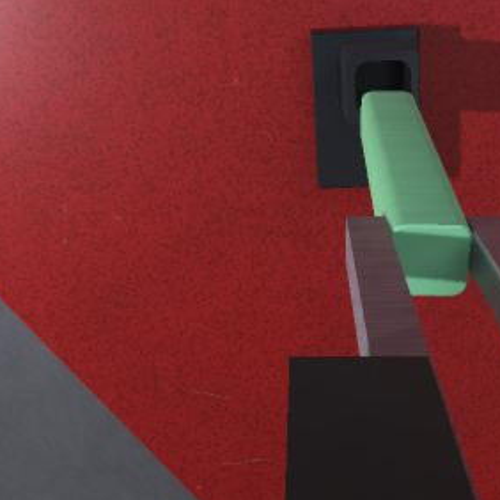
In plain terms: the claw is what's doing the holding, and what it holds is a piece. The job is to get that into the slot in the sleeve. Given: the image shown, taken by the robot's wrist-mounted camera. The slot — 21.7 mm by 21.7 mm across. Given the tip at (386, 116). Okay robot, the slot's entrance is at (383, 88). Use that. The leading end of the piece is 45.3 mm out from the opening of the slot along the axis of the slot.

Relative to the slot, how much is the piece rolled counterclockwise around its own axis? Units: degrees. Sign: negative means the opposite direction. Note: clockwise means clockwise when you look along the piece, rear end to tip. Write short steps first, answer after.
Across its tip, its midline runs from (362, 115) to (411, 116)
Matched to the slot, that would run from (362, 117) to (411, 115)
So it's rolled about 3° clockwise
Answer: -3
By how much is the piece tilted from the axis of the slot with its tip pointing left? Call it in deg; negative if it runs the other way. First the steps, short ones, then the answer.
Tip at (386, 116)
50 mm back along its center line: (406, 182)
If it were straight, that would be at (411, 155)
The difference has a component of 3.7 px left
At about 3.93 px/mm, that's 3.7 / 3.93 = 0.9 mm
Its rear end leans asin(0.9 / 50) = 1° that way, so its tip points right
Answer: -1
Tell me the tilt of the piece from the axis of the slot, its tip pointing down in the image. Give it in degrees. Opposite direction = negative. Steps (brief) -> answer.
Tip at (386, 116)
50 mm back along its center line: (406, 182)
If it were straight, that would be at (411, 155)
The difference has a component of 27.2 px down in the image
At about 3.78 px/mm, that's 27.2 / 3.78 = 7.2 mm
Its rear end leans asin(7.2 / 50) = 8° that way, so its tip points up in the image
Answer: -8
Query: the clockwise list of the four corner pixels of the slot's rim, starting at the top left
(354, 62), (410, 59), (411, 114), (355, 117)
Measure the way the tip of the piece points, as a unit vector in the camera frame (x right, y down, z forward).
[0.02, -0.39, 0.92]
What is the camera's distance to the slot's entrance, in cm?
26.8 cm
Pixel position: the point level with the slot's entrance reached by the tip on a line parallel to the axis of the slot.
(372, 92)
